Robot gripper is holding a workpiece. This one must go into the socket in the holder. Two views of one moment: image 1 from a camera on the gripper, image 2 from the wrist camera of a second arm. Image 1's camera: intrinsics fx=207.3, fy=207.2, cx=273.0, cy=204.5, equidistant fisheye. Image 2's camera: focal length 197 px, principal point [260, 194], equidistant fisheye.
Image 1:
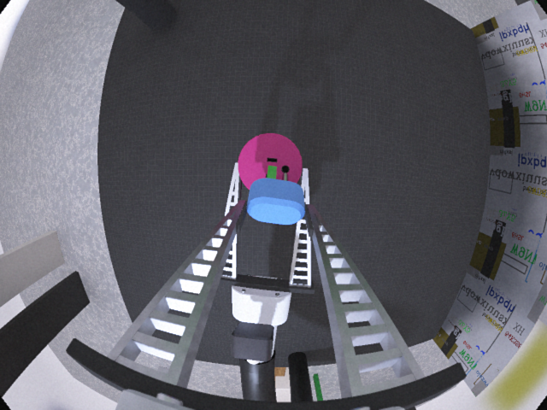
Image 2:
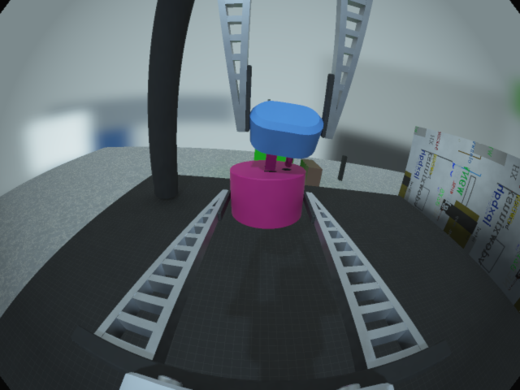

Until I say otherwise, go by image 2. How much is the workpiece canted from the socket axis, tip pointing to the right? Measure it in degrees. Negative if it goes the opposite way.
-5
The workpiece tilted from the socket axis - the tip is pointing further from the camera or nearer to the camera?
Further
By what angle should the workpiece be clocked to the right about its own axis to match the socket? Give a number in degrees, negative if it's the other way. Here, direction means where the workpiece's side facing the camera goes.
6
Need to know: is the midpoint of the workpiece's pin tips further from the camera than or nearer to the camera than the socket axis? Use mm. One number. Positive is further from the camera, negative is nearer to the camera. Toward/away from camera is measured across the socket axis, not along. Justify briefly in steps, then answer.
Tip at [279, 163], socket at [277, 169]
Gap along the axis ≈ 4.8 mm
Pushed straight in, it lands at [278, 170]
Its miss has a component of 1.5 px nearer to the camera
Scale that way ≈ 0.39 px/mm
Offset = 1.5 / 0.39 = 3.8 mm
=> -3.8
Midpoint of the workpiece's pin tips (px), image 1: [277, 173]
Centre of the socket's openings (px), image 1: [277, 168]
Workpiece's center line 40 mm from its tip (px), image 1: [275, 214]
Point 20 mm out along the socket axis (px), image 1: [276, 169]
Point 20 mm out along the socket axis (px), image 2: [279, 139]
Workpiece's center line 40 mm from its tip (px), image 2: [287, 112]
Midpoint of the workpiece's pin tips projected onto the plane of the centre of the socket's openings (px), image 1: [278, 173]
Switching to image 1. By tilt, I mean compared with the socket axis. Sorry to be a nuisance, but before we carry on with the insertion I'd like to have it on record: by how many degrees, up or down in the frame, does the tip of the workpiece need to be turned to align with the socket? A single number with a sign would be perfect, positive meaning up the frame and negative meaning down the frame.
-37°
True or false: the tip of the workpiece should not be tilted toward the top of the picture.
True
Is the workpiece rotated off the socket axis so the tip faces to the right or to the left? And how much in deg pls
0 degrees
